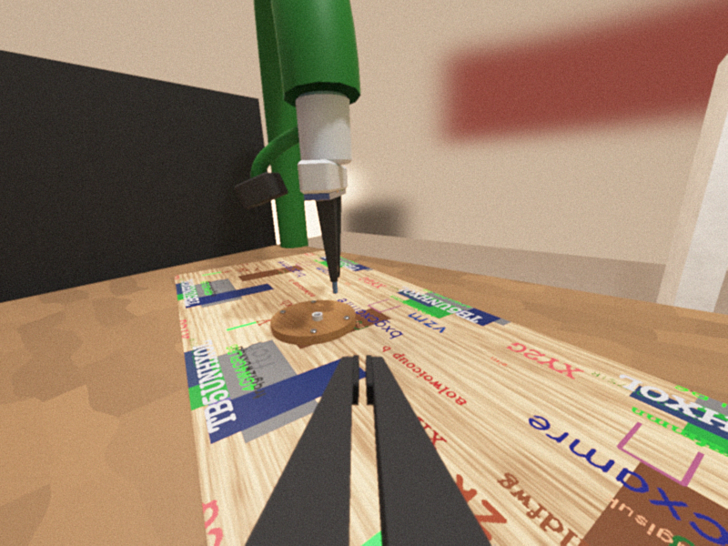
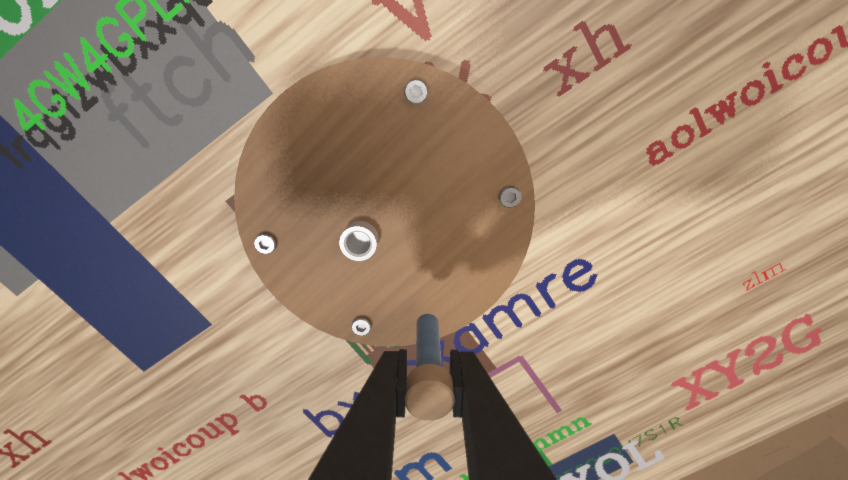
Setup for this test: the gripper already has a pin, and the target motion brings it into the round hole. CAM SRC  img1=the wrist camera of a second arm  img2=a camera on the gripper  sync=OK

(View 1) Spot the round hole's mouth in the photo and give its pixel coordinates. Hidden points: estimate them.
(317, 314)
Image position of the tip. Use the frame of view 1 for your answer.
(335, 292)
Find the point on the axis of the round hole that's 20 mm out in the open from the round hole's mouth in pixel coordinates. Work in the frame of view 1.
(315, 296)
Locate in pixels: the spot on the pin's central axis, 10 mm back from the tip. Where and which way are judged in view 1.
(334, 284)
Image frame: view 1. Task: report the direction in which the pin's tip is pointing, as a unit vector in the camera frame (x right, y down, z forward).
[0.04, 0.96, 0.29]
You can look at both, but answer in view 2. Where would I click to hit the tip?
(427, 323)
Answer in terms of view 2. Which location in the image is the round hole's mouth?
(357, 243)
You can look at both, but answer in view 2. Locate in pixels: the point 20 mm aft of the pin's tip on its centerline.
(428, 369)
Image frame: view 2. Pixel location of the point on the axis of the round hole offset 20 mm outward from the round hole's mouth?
(346, 271)
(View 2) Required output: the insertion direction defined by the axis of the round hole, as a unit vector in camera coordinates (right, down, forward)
[-0.02, -0.34, 0.94]
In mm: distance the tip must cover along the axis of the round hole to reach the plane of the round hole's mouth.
16 mm
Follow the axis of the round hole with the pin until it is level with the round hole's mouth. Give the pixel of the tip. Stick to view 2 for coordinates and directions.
(426, 296)
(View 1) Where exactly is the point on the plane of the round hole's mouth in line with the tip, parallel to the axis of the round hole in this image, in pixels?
(336, 306)
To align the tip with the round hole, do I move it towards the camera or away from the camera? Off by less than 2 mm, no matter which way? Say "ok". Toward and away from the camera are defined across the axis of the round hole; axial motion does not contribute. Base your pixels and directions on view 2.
towards
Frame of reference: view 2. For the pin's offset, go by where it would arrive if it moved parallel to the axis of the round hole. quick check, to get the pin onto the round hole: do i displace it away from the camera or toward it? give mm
toward the camera, 14 mm
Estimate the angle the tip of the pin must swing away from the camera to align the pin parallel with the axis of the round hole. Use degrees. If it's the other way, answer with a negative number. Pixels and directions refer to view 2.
0
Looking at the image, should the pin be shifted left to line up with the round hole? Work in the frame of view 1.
Yes
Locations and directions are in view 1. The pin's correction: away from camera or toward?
Toward the camera.
